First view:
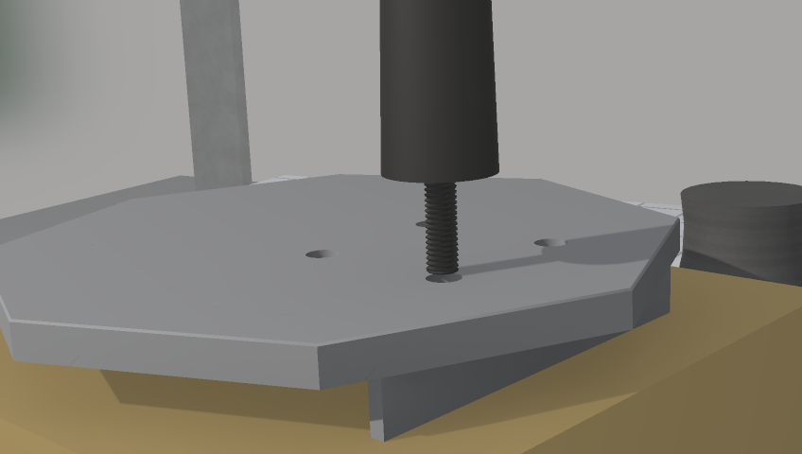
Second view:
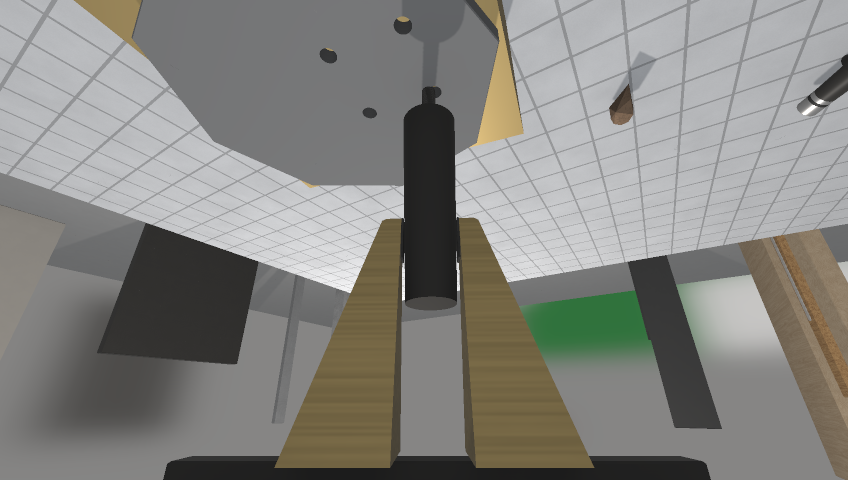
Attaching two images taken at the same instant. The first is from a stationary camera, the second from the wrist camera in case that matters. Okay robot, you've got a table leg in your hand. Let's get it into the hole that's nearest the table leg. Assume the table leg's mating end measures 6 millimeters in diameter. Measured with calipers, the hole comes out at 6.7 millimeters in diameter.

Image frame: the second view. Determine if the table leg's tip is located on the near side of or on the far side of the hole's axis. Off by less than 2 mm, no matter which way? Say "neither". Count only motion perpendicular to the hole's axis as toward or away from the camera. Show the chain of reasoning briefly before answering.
The second view: tip at [428, 91], hole at [433, 92]
The first view: tip at [442, 270], hole at [444, 277]
Let g be the gap along the axis, d the offset away from the second view's camera, and s the offset to the right in the second view
s ≈ -2.3 mm
In the second view it looks -0.4 mm out along the axis: 0.67 g + 0.74 d + 0.01 s = -0.4
In the first view it looks 1.2 mm out along the axis: 0.97 g - 0.12 d - 0.23 s = 1.2
Solving: g = 0.6 mm, d = -1.0 mm
Answer: neither
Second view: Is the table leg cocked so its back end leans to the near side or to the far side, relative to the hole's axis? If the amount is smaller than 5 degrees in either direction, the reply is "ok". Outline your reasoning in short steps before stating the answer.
Tip at [428, 91]
50 mm back along its center line: [429, 188]
If it were straight, that would be at [429, 189]
The difference has a component of 0.9 px to the near side
At about 1.49 px/mm, that's 0.9 / 1.49 = 0.6 mm
Its back end leans asin(0.6 / 50) = 1° that way, so its tip points to the far side
Answer: ok
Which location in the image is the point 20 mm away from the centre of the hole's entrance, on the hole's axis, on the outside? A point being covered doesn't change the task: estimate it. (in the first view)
[439, 167]
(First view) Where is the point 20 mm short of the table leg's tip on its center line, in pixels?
[439, 161]
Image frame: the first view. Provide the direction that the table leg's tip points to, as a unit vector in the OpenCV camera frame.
[0.03, 0.98, 0.21]
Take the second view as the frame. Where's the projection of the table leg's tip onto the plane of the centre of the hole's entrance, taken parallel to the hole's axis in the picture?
[428, 90]
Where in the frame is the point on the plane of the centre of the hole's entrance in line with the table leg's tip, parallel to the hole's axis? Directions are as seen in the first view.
[442, 274]
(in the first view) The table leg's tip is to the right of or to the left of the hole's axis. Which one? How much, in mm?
0.2 mm left
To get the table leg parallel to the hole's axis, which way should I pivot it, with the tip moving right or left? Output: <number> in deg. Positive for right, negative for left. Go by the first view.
+1
